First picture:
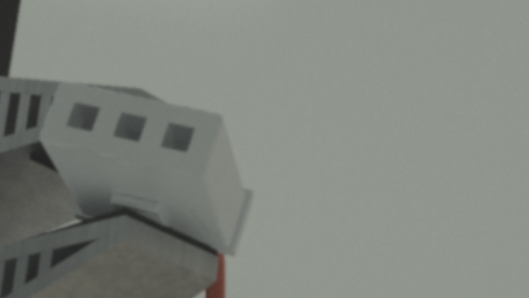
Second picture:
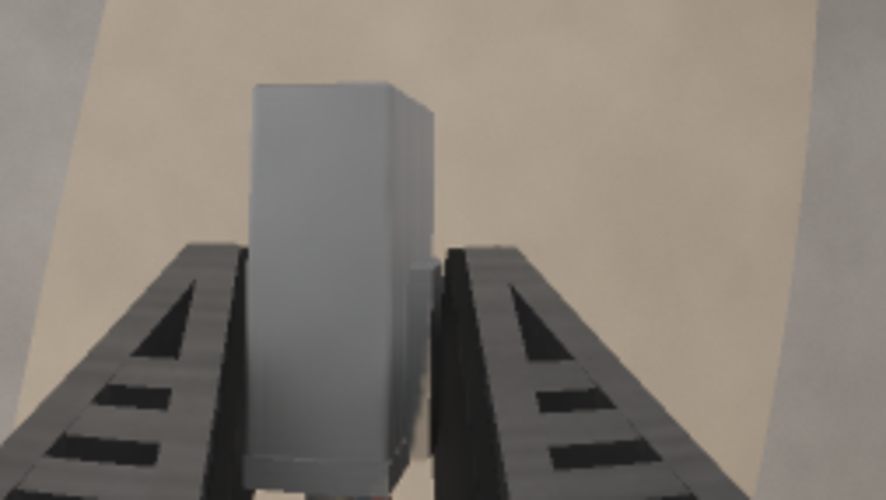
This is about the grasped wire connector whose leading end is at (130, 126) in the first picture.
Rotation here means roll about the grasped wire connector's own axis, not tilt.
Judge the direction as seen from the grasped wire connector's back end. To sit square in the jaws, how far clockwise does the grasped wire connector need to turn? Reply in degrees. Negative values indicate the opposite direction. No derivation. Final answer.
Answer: 12
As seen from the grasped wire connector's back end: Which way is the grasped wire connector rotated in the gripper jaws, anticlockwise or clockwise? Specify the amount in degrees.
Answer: anticlockwise, 12 degrees
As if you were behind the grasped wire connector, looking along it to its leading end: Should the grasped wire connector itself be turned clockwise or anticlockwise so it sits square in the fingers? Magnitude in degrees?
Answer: clockwise, 12 degrees
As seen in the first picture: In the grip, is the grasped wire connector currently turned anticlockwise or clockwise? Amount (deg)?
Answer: clockwise, 12 degrees
